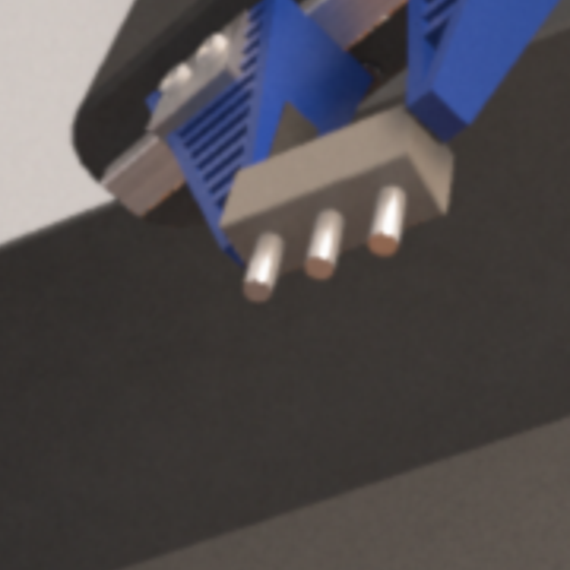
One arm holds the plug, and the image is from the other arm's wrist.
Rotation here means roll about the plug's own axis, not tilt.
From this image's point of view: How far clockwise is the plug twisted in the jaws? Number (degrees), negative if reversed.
16
